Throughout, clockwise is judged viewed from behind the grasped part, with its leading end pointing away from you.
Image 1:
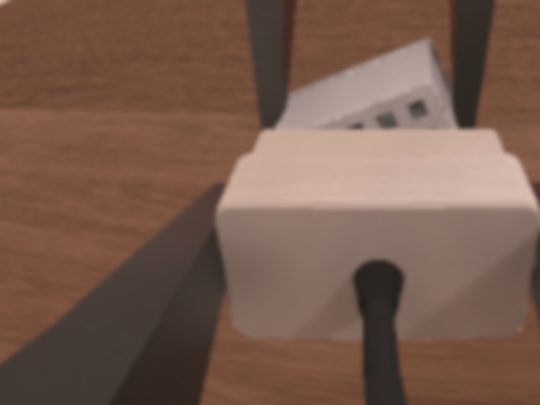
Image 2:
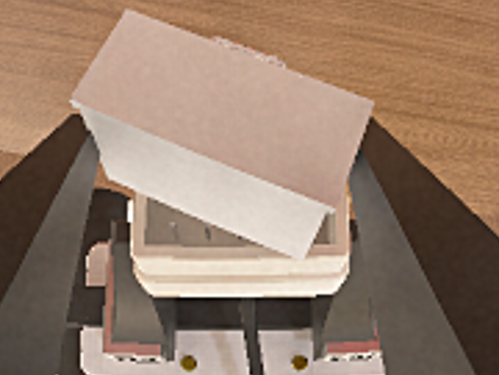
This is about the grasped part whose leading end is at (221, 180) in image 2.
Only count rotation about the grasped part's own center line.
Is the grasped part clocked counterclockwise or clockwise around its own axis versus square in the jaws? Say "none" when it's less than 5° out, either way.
Clockwise
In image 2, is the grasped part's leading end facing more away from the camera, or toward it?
Away
